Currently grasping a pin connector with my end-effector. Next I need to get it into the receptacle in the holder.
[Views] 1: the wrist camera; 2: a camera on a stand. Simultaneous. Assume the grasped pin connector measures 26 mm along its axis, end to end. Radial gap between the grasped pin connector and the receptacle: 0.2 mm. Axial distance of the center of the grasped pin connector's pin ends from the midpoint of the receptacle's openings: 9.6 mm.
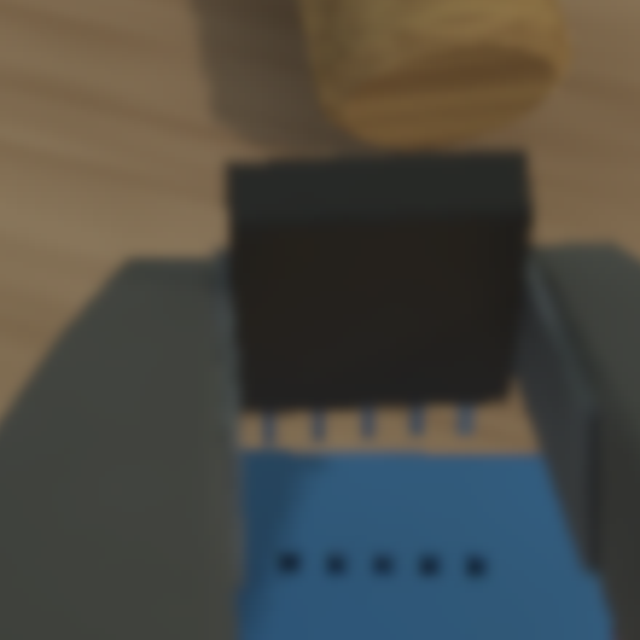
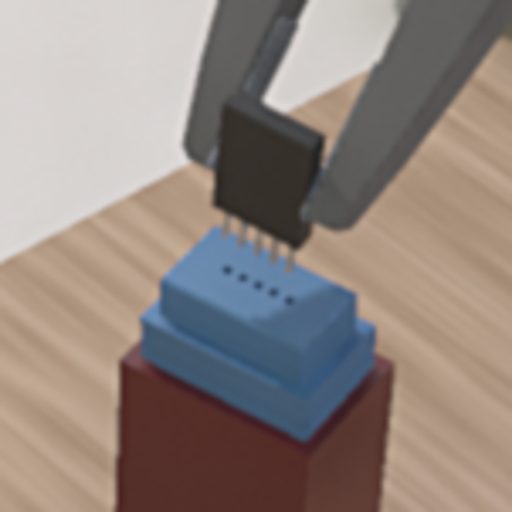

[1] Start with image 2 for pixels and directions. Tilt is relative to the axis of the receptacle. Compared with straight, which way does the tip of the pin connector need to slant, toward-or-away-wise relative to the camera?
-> Toward the camera

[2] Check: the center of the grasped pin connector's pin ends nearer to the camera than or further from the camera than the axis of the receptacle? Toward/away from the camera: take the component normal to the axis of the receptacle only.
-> nearer

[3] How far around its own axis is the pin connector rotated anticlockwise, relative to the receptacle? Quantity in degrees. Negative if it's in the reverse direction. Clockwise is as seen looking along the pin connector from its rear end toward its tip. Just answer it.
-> +2

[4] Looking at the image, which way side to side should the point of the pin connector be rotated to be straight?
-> Right

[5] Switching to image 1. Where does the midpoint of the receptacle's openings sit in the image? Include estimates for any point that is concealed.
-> (383,563)

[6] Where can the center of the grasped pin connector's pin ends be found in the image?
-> (367,433)

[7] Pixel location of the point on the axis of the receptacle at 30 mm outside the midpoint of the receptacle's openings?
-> (460,307)

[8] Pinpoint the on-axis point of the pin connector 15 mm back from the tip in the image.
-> (373,298)

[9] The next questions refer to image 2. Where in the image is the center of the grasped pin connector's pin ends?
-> (257,253)

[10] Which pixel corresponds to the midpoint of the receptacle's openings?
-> (258,284)

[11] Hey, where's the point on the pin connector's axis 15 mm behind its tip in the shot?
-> (267,176)

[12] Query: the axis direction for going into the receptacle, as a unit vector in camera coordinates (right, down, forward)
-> [0.00, 0.74, 0.67]

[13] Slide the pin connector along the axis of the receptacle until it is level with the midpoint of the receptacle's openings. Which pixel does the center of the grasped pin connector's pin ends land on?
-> (256,304)

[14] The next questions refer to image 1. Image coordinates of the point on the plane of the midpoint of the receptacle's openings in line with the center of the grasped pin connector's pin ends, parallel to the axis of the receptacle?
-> (347,507)

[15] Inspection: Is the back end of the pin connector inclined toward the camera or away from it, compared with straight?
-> The back end is inclined 2° toward the camera.

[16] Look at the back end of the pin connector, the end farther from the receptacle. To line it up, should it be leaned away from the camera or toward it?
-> Away
